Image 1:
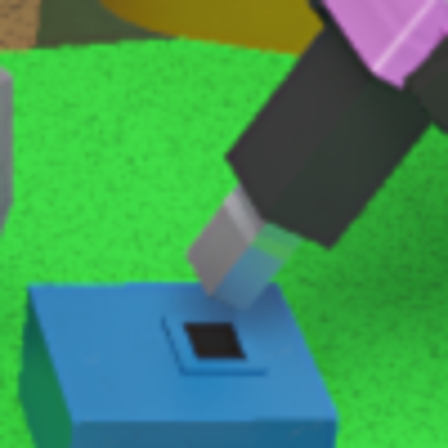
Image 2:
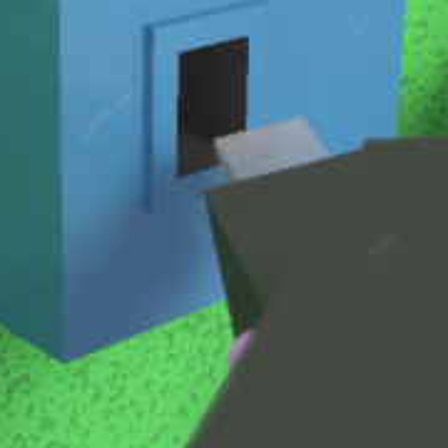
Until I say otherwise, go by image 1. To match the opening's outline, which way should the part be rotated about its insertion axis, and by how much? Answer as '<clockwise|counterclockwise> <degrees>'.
clockwise 11
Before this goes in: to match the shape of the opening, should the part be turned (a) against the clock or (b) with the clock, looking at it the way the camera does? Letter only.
b
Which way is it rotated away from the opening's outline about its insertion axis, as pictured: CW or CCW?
CCW
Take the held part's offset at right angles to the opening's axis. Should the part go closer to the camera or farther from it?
Closer
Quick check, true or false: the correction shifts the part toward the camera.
True
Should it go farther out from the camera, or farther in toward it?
Farther in toward the camera, 5 mm.
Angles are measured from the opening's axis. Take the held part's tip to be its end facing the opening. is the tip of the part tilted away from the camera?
no
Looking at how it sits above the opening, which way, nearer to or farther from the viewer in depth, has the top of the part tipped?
Away from the viewer
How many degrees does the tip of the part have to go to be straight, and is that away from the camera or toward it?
7°, away from the camera
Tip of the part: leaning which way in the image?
Left
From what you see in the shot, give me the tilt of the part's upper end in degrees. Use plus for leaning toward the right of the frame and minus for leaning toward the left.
29°
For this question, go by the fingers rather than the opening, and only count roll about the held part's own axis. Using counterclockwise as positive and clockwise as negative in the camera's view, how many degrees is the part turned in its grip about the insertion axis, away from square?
+4°
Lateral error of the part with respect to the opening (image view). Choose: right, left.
Left
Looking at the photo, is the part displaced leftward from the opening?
Yes
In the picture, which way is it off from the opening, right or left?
left
